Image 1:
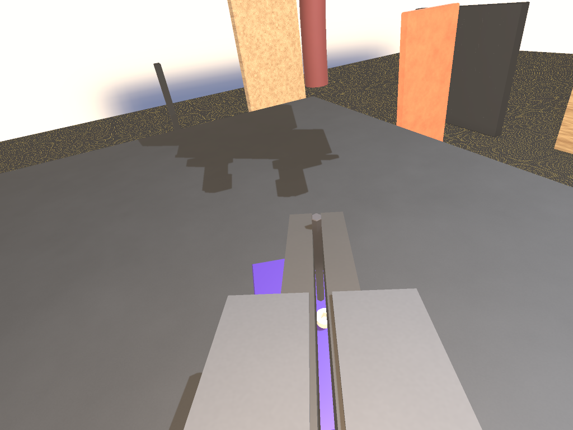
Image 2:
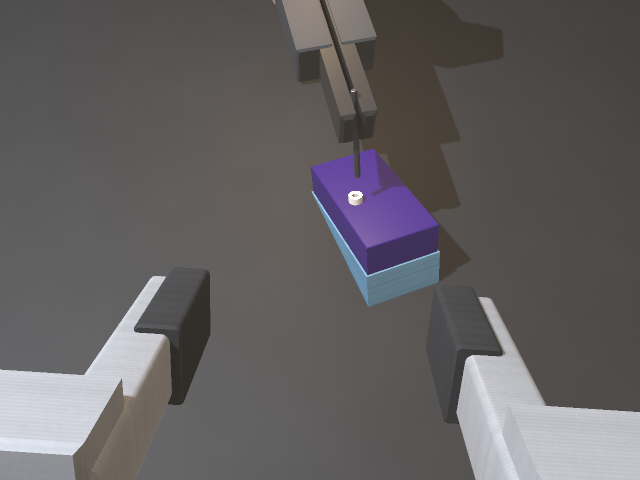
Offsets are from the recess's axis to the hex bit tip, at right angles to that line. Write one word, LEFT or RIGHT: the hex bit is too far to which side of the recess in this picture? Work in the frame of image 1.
LEFT
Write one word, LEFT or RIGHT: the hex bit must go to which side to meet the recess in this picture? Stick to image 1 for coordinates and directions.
RIGHT
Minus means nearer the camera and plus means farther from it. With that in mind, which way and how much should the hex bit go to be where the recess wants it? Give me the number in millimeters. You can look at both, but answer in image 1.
-2 mm
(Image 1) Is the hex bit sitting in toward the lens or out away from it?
out
